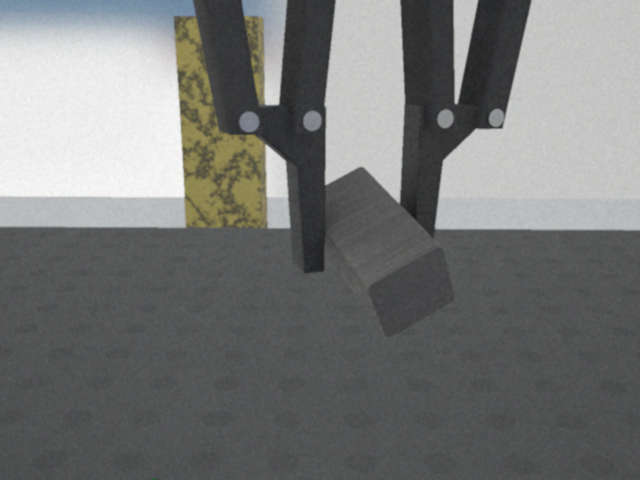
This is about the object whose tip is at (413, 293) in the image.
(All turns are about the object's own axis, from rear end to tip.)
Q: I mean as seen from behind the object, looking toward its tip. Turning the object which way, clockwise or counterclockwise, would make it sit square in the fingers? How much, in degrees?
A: Counterclockwise, 27 deg

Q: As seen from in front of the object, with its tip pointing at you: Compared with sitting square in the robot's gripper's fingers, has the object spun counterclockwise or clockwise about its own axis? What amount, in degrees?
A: Counterclockwise, 27 deg

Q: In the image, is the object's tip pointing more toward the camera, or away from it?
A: Toward

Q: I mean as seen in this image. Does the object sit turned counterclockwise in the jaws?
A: Yes
